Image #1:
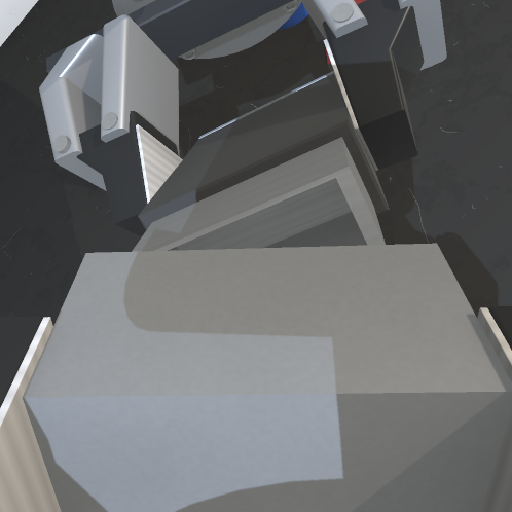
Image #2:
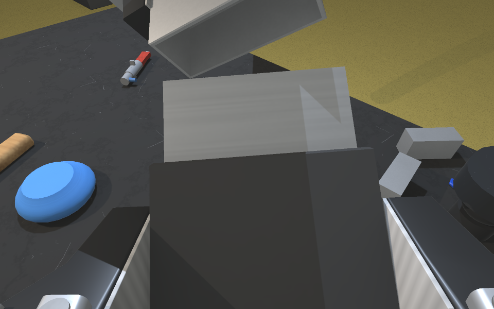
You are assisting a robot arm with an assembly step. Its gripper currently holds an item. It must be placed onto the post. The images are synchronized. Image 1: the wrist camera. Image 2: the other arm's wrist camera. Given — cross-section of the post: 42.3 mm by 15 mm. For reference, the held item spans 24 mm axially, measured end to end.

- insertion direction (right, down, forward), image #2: [0.07, 0.98, -0.19]
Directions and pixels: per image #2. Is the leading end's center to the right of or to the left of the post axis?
left
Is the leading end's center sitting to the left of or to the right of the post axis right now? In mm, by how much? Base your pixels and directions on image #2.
left, 4 mm
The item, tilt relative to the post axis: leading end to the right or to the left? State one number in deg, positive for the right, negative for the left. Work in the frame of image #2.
+1
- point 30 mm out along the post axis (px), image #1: (222, 366)
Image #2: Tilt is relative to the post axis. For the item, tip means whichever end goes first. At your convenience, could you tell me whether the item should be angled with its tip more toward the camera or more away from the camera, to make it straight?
Away
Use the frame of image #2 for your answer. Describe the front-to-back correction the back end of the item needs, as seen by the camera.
Leaning toward the camera
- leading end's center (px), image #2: (236, 32)
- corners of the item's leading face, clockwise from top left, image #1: (86, 251), (436, 241), (419, 347), (108, 352)
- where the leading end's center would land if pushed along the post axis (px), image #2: (240, 89)
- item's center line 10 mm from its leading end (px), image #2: (233, 5)
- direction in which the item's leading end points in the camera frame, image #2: [0.09, 0.92, -0.37]
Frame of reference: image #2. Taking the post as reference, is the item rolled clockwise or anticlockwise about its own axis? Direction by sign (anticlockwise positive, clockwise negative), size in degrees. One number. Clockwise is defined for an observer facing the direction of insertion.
-25
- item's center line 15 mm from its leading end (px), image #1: (262, 386)
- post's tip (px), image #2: (253, 87)
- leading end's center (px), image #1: (260, 301)
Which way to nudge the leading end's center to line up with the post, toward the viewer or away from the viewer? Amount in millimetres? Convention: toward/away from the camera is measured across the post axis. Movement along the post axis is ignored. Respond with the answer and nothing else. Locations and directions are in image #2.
0 mm
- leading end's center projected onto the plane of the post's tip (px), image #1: (268, 250)
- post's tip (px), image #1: (248, 256)
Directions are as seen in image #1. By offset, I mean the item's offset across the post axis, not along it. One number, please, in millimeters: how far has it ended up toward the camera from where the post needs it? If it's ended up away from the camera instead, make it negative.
+2 mm
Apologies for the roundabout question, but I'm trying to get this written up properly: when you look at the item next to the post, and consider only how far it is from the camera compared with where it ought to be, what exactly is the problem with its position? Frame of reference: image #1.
It's too close to the camera
